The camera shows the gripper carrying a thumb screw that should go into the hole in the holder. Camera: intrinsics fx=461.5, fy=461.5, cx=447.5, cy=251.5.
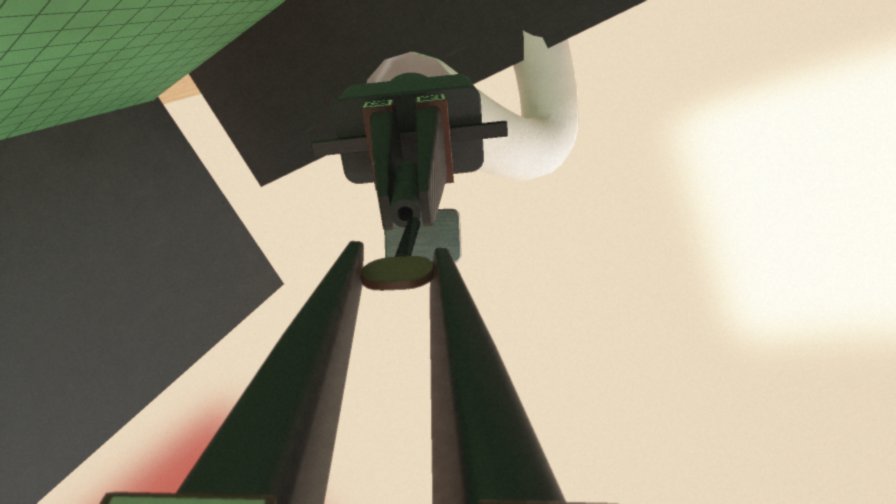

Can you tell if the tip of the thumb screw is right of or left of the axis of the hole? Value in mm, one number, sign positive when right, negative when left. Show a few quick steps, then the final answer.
Tip at (414, 222), hole at (405, 213)
Gap along the axis ≈ 6.7 mm
Pushed straight in, it lands at (414, 215)
Its miss has a component of 9.0 px right
Scale that way ≈ 2.66 px/mm
Offset = 9.0 / 2.66 = 3.4 mm
So: 3.4
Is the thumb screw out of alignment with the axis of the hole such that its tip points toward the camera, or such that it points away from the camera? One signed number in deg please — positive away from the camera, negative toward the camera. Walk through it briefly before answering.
If it were straight, the thumb screw would be seen about 24° from end-on
It's seen about 24° from end-on
Its tail end leans 24 - 24 = 0°
So: 0
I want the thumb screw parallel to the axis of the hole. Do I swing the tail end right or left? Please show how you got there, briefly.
Tip at (414, 222)
30 mm back along its center line: (401, 260)
If it were straight, that would be at (413, 262)
The difference has a component of 11.9 px left
At about 3.26 px/mm, that's 11.9 / 3.26 = 3.7 mm
Its tail end leans asin(3.7 / 30) = 7° that way, so its tip points right
So: Right
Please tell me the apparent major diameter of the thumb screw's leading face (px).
13 px
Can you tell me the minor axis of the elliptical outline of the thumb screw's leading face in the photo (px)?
12 px
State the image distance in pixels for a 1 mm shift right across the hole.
2.7
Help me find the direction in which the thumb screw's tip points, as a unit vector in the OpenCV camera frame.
[0.06, -0.45, 0.89]
